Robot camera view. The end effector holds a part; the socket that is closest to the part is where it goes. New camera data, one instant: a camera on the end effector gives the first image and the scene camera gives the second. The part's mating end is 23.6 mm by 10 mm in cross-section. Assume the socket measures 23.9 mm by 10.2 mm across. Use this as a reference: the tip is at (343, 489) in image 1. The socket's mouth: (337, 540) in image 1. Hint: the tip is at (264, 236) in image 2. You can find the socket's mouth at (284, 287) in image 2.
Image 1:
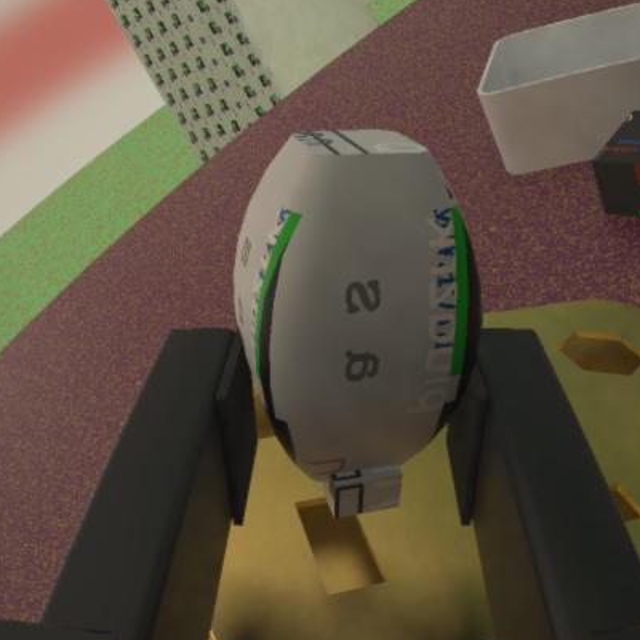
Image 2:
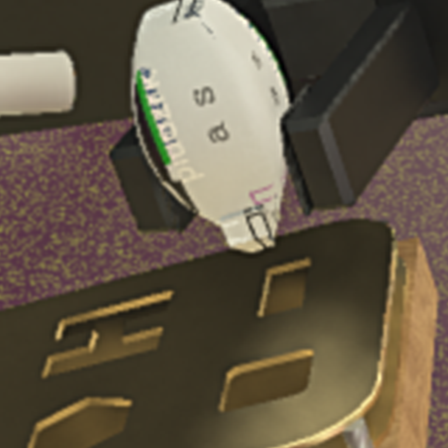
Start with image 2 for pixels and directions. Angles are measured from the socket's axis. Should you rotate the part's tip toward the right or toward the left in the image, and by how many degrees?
Toward the left, 2.2°

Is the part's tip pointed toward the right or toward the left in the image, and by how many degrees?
Toward the right, 2.2°

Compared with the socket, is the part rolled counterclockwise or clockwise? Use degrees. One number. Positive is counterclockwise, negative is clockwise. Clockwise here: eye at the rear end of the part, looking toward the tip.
-0.2

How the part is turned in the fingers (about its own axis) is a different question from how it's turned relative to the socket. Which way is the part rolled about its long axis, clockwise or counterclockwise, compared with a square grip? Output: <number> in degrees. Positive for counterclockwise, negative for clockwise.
17.0

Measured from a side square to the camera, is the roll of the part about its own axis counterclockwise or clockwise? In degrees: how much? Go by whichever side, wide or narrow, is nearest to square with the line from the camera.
14.8° clockwise

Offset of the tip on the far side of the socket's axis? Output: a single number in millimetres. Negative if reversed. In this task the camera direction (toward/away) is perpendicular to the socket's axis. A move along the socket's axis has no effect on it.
1.3

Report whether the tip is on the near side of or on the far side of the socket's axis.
Far side

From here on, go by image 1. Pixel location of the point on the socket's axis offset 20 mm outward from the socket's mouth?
(336, 451)

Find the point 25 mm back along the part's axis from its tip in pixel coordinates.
(348, 356)

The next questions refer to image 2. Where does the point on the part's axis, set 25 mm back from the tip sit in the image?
(224, 139)

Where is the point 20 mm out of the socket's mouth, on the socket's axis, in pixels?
(257, 210)

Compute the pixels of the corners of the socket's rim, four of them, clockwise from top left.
(268, 269), (310, 258), (301, 306), (258, 317)

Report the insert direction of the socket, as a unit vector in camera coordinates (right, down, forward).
[0.35, 0.81, 0.46]

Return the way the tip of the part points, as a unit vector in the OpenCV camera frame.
[0.38, 0.81, 0.45]

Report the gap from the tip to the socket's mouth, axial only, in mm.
12.8

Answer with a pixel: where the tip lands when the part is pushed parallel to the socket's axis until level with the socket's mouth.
(282, 285)

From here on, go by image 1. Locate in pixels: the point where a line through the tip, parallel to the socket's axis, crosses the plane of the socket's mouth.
(343, 543)

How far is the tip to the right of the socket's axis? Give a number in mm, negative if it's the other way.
1.0

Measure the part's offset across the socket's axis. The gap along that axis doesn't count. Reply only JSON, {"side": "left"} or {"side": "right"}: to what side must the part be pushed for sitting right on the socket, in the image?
{"side": "left"}
